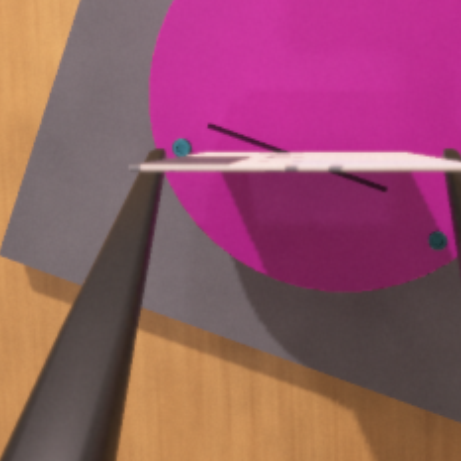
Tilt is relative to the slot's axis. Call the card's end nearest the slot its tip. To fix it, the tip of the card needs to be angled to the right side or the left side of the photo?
It needs to be angled to the right side.

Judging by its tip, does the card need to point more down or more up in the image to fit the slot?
up

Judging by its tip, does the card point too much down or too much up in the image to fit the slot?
down

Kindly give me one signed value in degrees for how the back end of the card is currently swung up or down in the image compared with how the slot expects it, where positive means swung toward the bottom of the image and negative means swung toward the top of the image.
-6°

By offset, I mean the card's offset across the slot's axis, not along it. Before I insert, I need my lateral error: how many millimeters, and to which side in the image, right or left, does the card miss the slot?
3 mm, right

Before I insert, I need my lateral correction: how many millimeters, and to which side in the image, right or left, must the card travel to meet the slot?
3 mm, left

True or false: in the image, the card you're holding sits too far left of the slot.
False

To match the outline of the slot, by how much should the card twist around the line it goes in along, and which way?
Clockwise, 20°.

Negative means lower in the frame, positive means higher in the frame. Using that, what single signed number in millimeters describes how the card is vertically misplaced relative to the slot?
+2 mm
